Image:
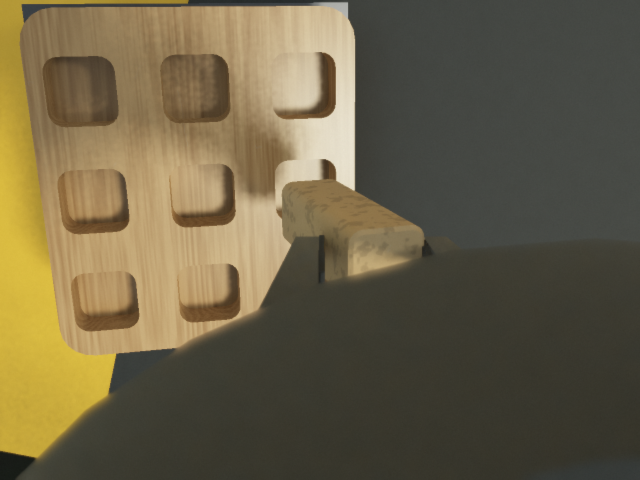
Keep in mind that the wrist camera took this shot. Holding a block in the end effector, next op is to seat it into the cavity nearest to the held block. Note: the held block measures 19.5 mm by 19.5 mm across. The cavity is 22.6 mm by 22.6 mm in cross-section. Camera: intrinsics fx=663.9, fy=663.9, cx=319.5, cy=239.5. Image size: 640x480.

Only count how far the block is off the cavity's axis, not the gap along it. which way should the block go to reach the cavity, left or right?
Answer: right
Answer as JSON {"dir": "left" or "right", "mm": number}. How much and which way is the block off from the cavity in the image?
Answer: {"dir": "left", "mm": 4}
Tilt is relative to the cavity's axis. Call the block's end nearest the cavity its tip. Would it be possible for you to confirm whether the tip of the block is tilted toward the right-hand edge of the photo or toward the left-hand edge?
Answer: It is tilted toward the left-hand edge.
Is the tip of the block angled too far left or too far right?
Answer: Too far left
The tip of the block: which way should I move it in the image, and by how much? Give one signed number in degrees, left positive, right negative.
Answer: -8.0°
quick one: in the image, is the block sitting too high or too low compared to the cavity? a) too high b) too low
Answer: a
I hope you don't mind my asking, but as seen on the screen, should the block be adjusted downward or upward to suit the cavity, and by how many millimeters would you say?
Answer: Downward, 1 mm
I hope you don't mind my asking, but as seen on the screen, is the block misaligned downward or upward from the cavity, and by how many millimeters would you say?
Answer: Upward, 1 mm
